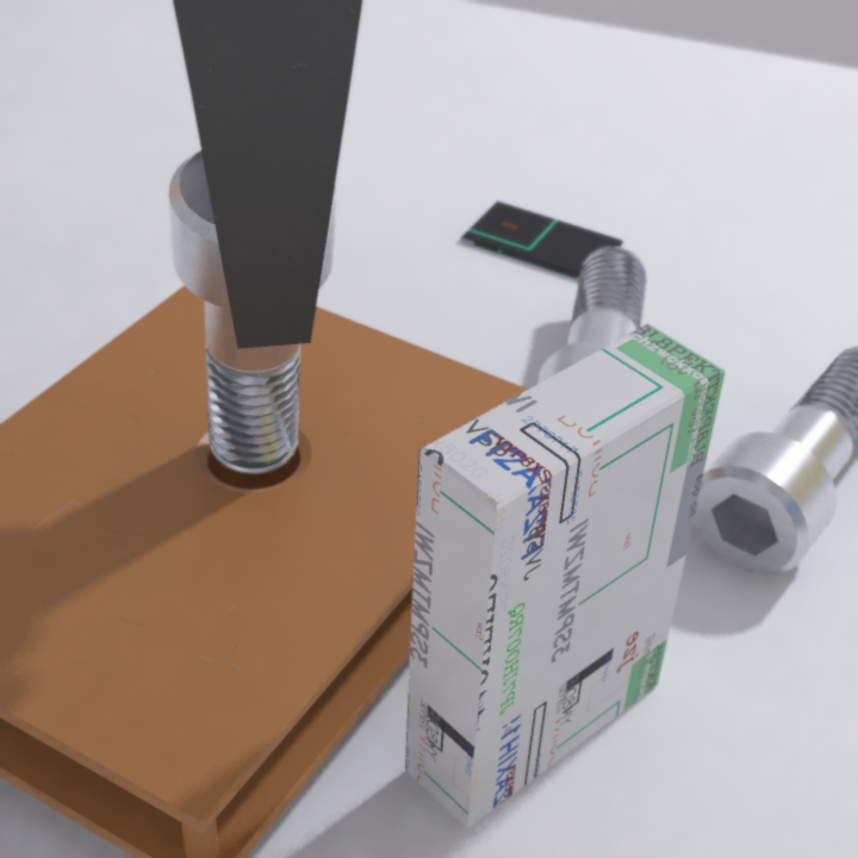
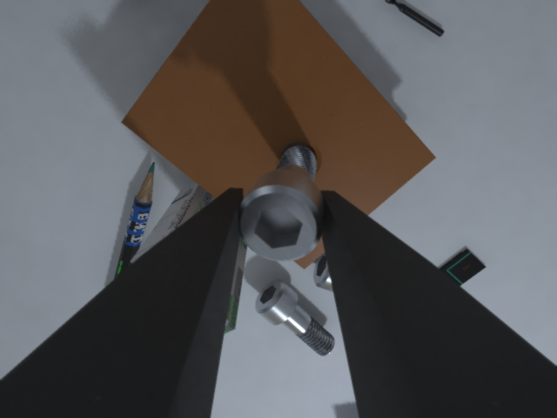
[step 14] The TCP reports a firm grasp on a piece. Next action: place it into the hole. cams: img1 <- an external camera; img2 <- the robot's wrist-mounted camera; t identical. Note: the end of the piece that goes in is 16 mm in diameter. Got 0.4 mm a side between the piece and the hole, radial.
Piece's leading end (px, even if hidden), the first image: (253, 441)
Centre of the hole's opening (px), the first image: (253, 453)
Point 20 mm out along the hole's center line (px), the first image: (248, 364)
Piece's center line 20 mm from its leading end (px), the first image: (253, 365)
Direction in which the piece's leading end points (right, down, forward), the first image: [-0.09, 0.65, 0.76]
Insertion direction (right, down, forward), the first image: [-0.04, 0.76, 0.65]
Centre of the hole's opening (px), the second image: (298, 160)
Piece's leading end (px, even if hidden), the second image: (298, 162)
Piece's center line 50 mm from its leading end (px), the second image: (282, 213)
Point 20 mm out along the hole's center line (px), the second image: (301, 175)
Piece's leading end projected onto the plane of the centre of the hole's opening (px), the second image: (298, 160)
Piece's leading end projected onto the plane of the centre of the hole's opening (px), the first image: (253, 453)
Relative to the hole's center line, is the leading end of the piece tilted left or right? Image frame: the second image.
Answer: Right
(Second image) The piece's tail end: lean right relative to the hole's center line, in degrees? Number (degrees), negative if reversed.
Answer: -10
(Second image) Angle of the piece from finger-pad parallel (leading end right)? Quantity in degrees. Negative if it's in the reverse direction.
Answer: 9
